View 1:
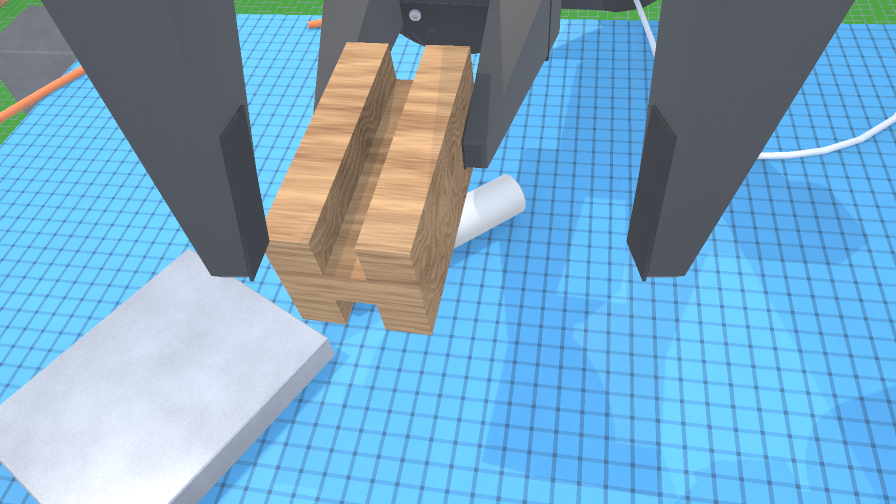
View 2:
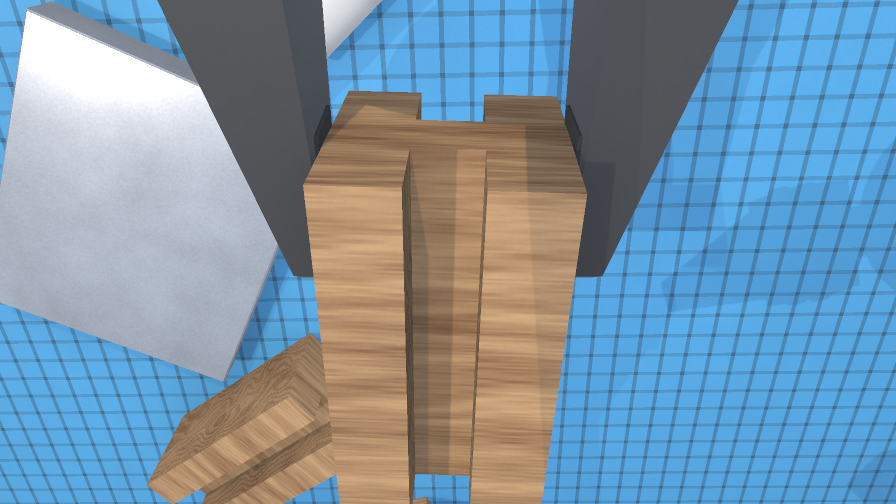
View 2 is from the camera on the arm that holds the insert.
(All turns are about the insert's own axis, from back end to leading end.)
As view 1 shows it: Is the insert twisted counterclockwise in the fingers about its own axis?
yes
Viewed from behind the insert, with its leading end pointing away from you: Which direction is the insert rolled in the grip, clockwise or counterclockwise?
clockwise
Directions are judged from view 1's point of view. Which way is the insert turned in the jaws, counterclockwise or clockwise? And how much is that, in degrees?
2° counterclockwise
